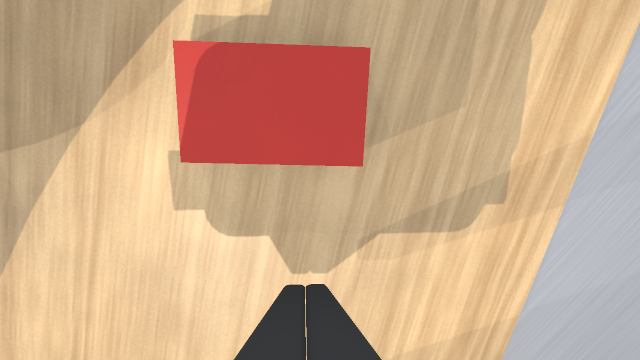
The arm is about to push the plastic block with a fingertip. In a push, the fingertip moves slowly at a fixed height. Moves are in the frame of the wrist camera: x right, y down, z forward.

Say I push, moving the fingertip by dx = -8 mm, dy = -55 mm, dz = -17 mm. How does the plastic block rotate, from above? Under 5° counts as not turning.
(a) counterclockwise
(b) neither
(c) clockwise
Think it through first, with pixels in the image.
The push goes from (305, 293) to (278, 126).
In the image, it goes mostly up.
The center of mass is at (274, 103).
The push's line passes through the center of mass.
Pushing up, through the center of mass, slides it with almost no turn.
Answer: b

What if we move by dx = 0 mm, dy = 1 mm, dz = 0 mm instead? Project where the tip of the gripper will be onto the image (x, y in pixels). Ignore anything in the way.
(304, 296)
